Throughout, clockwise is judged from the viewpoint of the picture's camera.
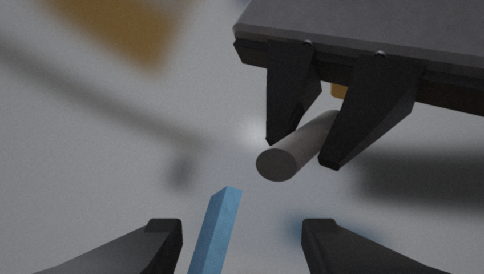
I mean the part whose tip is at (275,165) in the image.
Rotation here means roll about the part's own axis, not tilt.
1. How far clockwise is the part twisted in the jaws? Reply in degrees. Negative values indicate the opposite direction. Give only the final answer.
-31

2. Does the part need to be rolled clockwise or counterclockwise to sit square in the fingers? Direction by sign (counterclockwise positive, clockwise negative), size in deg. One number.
-31

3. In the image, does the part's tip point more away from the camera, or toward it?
toward
